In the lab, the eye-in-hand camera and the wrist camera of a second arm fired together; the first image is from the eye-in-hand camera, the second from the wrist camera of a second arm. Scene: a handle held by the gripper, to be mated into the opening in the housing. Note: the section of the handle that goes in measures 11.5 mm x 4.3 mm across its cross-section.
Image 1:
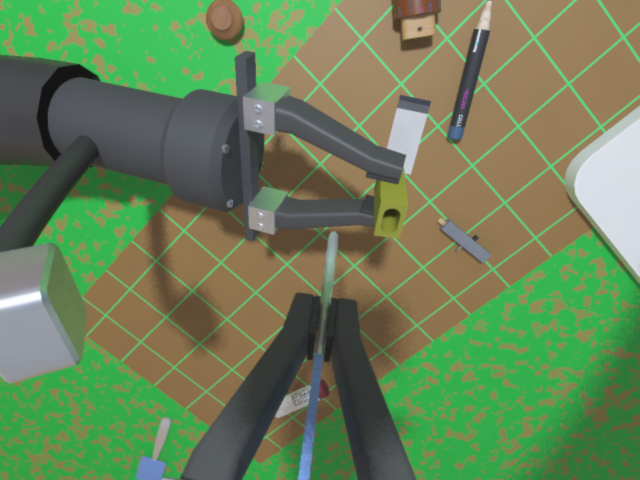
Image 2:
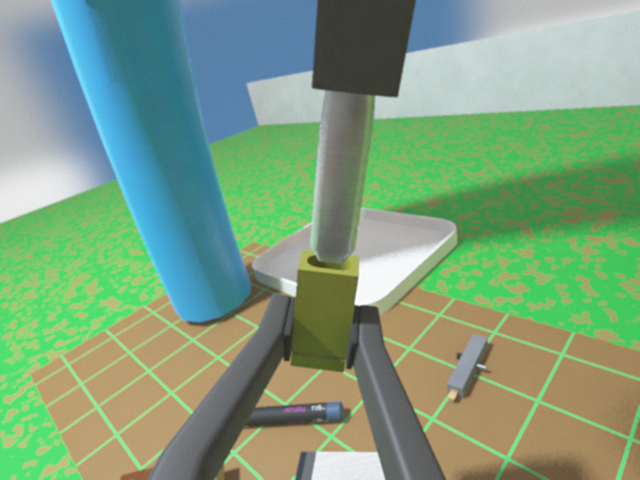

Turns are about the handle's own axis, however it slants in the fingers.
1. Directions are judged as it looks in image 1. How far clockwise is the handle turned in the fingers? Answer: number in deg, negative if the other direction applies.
0.0
